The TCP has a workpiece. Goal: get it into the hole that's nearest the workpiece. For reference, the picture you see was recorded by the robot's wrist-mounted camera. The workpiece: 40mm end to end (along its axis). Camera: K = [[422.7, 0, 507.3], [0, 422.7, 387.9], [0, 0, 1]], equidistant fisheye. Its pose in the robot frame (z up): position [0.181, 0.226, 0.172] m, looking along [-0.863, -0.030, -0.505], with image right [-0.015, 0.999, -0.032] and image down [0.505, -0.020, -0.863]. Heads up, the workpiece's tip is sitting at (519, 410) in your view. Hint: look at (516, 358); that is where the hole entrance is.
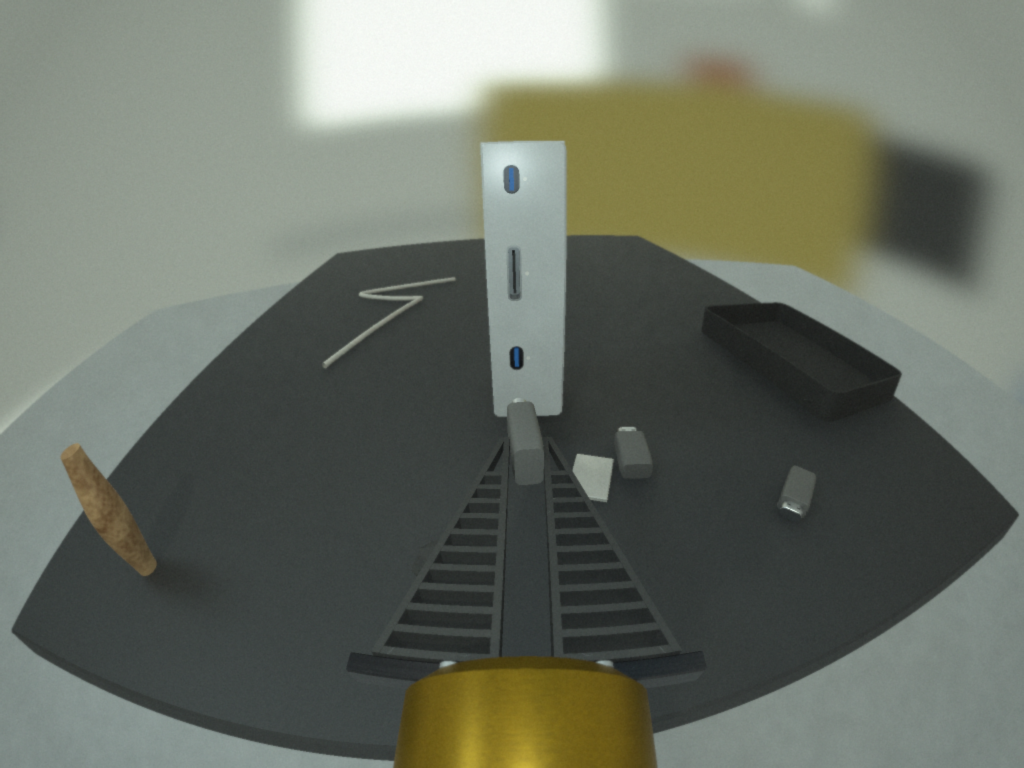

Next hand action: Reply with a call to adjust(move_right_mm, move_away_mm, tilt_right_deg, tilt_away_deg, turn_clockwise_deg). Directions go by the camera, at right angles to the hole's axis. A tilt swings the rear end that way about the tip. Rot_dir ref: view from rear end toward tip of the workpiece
adjust(0.1, -0.1, -4, 0, 0)
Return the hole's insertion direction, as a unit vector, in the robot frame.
[-1.00, -0.02, 0.00]
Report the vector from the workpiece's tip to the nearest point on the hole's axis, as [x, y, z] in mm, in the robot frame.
[0.0, 0.1, 0.1]
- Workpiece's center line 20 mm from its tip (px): (523, 436)
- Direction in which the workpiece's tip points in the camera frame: [-0.08, -0.50, 0.86]
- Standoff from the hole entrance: 55.1 mm
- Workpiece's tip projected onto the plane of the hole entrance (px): (516, 358)
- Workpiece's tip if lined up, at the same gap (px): (519, 410)
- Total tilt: 4 degrees
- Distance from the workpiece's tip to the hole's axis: 0.1 mm
